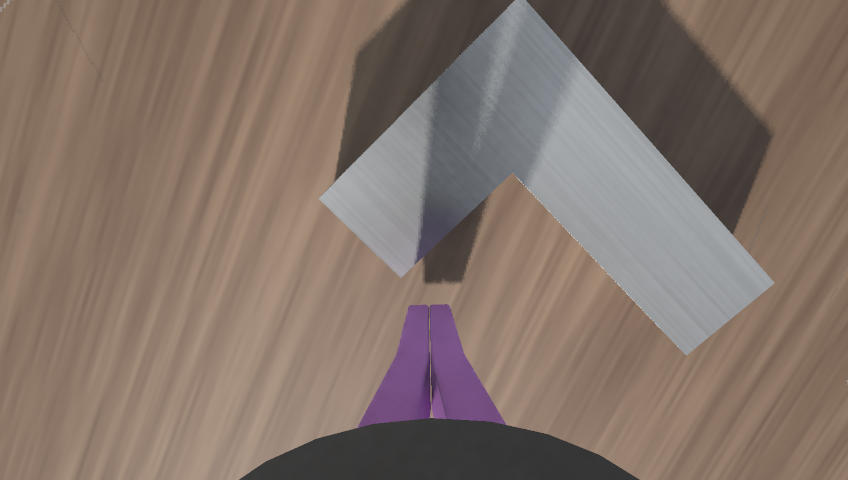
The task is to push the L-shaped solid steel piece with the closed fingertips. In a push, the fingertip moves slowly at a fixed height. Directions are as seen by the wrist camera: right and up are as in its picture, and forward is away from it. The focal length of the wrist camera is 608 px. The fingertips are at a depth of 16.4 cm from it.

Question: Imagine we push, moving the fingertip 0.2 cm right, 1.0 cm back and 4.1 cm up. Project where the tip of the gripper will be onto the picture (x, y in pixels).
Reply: (436, 175)

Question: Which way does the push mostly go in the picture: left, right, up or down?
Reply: up

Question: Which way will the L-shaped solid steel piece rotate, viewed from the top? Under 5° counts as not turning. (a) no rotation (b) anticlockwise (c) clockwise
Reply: c
